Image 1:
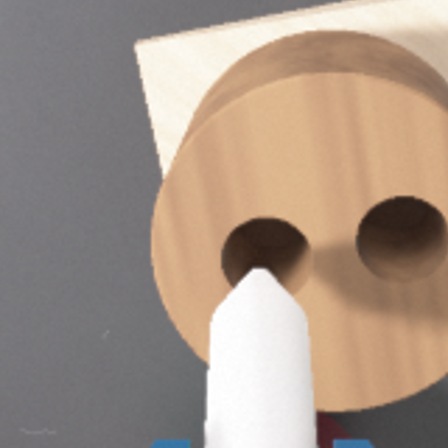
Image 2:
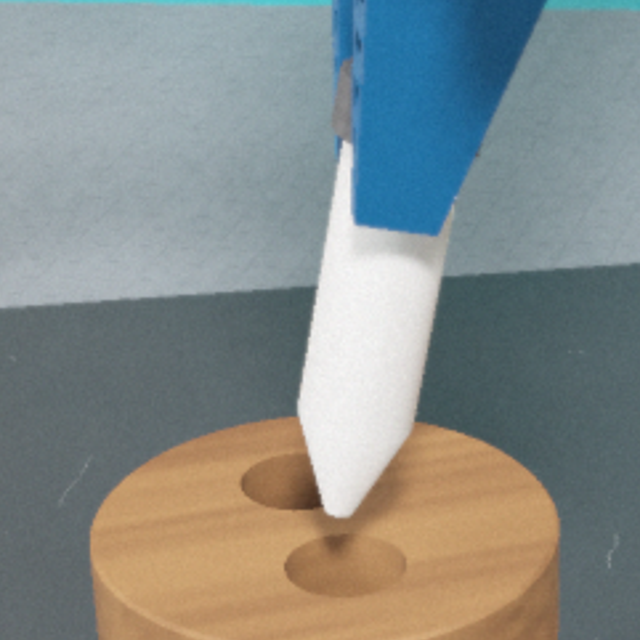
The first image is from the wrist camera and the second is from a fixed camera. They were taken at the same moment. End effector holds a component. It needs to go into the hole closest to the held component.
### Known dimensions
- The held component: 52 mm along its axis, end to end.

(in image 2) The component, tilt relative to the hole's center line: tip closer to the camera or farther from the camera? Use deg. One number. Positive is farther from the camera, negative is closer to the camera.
-4
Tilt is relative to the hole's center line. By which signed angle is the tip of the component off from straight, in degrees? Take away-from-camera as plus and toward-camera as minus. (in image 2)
-4°
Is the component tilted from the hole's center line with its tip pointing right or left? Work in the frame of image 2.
Left
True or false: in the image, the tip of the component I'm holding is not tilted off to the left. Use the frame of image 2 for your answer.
False
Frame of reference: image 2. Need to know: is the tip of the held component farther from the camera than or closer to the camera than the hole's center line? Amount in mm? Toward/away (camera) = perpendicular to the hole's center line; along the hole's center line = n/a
Closer, 1 mm
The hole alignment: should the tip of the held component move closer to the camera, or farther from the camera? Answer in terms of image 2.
Farther
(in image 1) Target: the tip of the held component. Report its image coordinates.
(259, 277)
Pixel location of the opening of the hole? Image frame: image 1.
(266, 260)
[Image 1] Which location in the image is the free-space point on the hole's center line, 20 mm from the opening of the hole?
(260, 317)
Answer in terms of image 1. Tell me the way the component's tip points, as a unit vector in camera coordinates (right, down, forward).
[0.00, -0.49, 0.87]
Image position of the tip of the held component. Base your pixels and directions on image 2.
(338, 510)
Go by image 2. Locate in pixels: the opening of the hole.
(345, 565)
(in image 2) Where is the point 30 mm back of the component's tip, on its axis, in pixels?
(381, 270)
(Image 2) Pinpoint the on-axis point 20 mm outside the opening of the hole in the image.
(339, 415)
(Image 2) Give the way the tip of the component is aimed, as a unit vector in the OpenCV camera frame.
[-0.18, 0.87, 0.46]
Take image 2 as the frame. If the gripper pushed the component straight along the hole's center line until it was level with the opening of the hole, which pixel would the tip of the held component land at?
(341, 569)
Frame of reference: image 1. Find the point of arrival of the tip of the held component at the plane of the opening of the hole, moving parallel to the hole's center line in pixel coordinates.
(261, 256)
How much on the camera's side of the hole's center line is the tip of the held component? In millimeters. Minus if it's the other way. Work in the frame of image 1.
1
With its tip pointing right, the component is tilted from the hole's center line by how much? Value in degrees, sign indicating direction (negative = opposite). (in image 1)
-4
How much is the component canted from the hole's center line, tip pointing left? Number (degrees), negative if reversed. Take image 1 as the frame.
4
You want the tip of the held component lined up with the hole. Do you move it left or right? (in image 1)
Right
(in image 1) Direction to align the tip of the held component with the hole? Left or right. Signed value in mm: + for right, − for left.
1
